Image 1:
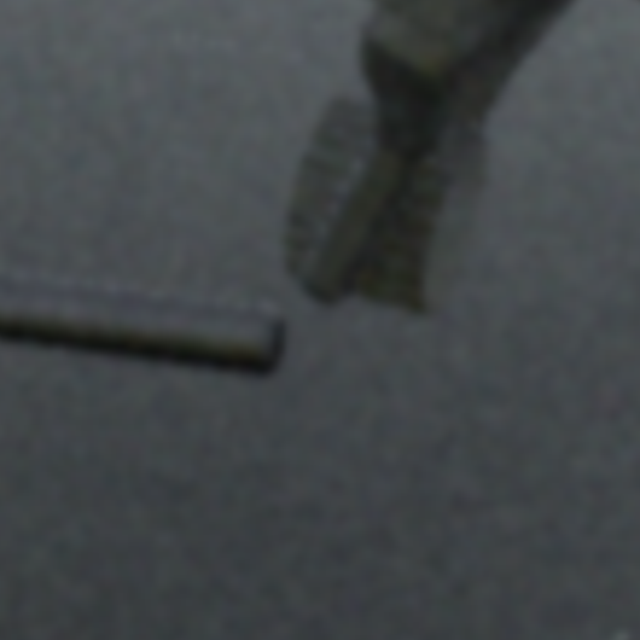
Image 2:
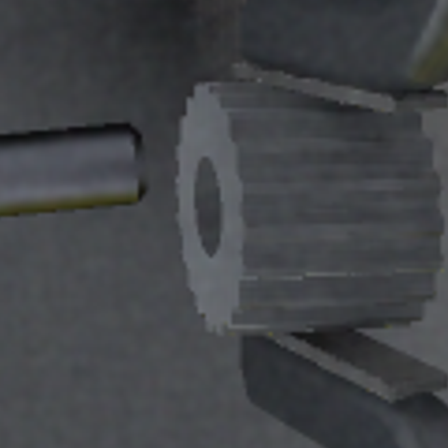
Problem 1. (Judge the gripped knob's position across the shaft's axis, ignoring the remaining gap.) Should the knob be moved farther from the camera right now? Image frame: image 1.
Yes
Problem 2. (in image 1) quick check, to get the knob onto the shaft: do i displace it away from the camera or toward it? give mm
away from the camera, 6.3 mm
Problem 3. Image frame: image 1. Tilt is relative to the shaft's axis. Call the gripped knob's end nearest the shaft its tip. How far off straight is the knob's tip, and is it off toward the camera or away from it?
3°, away from the camera
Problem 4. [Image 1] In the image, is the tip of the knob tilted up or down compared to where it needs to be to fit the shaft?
up
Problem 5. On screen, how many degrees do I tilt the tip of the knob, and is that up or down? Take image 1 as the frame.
9°, down
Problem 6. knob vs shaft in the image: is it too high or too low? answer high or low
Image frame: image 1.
high
